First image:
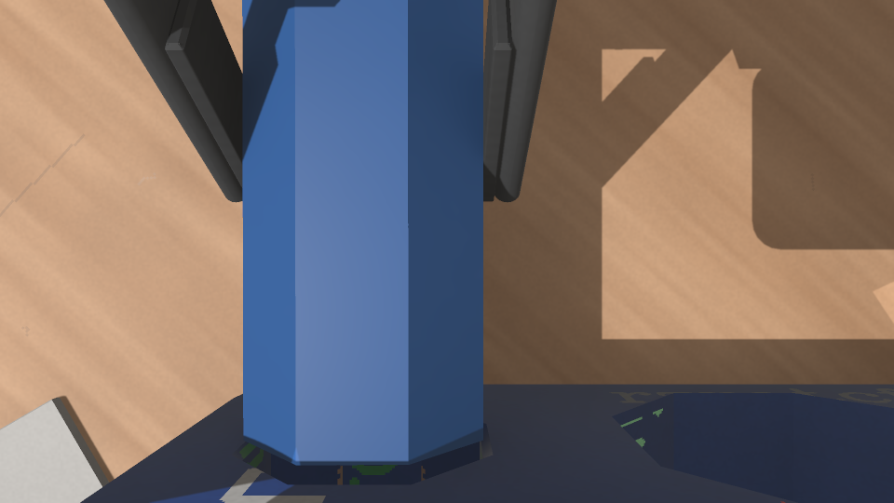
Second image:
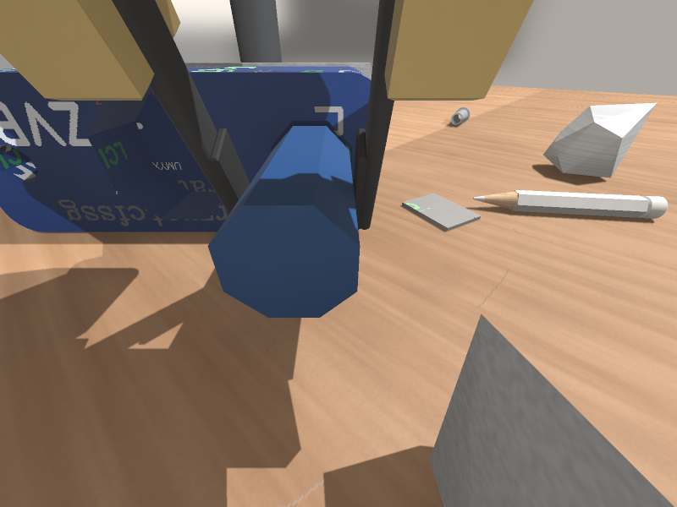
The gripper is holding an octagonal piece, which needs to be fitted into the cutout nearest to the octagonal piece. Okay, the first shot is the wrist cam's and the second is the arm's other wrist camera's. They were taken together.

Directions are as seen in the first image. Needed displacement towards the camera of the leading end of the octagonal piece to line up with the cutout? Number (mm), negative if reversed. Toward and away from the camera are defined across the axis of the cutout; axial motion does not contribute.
0.1
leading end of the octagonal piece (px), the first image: [369, 425]
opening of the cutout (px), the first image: [369, 438]
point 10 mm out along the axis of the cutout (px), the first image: [369, 360]
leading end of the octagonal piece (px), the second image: [312, 165]
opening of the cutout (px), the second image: [312, 163]
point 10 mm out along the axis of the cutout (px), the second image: [310, 172]
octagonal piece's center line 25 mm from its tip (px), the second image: [305, 191]
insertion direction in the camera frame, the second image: [0.00, -0.59, 0.81]
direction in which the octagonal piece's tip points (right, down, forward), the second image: [0.00, -0.59, 0.81]
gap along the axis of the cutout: 1.5 mm
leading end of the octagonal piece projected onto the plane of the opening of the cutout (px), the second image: [312, 164]
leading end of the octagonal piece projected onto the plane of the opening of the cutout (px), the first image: [369, 437]
